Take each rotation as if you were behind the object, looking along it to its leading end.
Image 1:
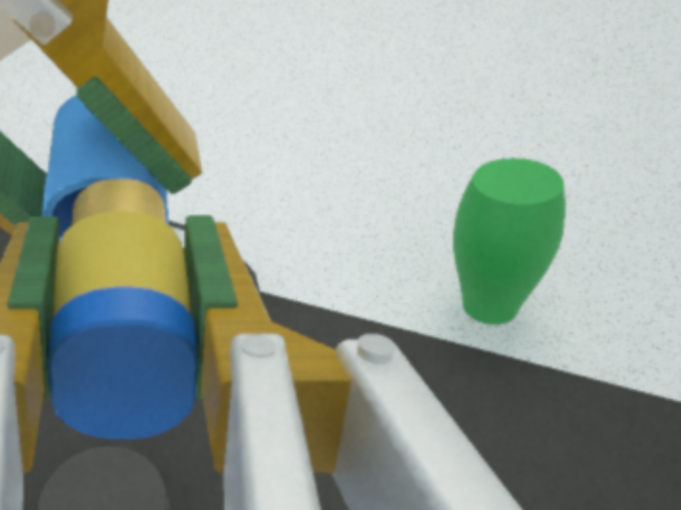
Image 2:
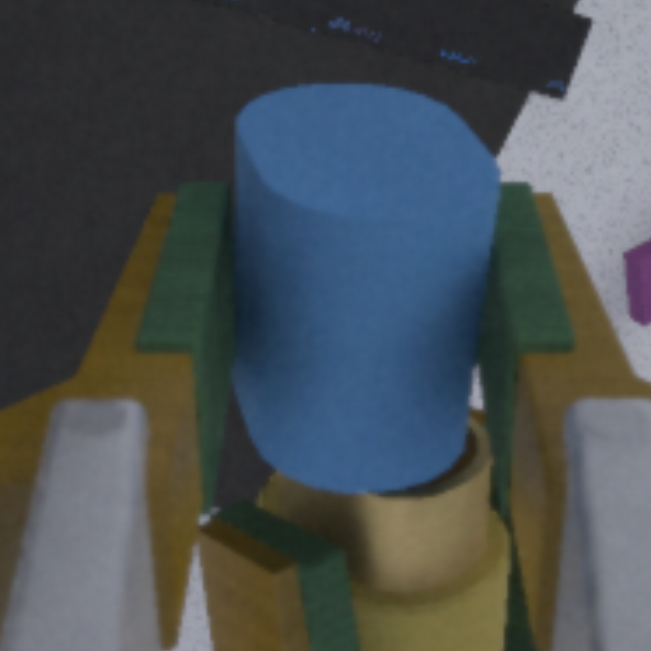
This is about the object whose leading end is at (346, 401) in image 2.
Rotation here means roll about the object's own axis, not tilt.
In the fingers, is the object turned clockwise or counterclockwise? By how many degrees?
16 deg counterclockwise
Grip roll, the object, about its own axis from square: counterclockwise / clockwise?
Counterclockwise
